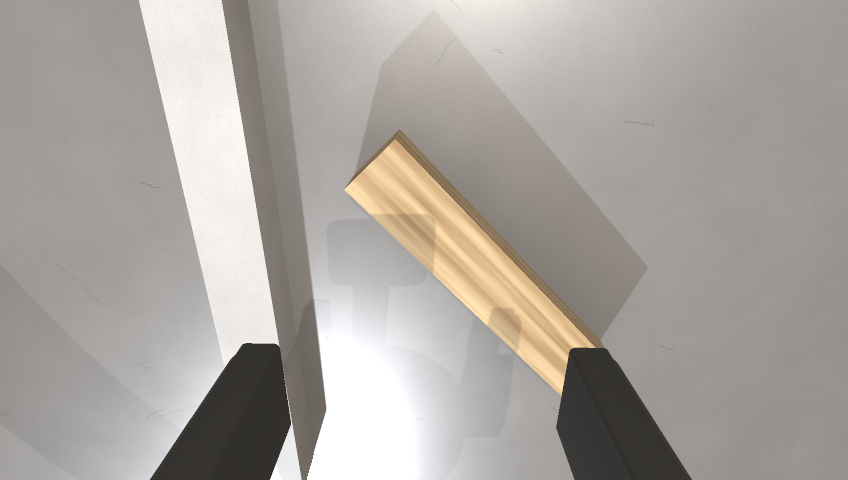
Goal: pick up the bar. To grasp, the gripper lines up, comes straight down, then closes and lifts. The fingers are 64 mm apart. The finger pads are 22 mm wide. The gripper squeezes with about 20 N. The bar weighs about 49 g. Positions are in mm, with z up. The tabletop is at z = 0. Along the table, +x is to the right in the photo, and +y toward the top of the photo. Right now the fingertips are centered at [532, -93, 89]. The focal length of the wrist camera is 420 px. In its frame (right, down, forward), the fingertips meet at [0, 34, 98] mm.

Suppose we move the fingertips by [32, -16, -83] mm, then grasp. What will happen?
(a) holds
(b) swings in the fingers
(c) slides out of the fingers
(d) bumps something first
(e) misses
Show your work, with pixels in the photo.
Open fingertips: [425, 278] and [574, 280]
Their height above the table: 6 mm
Way in: clear.
The fingers overlap it by 17 mm from their tips.
Width at the pads: 57 mm
Once gripped, the pads press on it head-on.
Weight: about 49 g
Center of mass: [491, 276], 6 mm horizontally from the middle of where it's gripped
The pads can hold that.
Answer: a
